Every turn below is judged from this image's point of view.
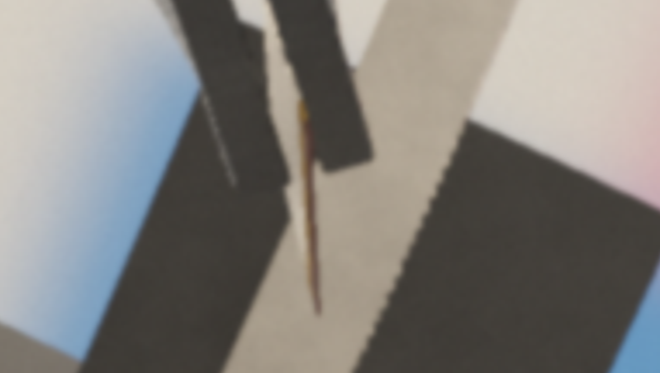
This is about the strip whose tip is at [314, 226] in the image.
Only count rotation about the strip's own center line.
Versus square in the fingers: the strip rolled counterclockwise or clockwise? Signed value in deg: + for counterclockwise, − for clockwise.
-13
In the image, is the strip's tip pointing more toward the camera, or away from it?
Toward
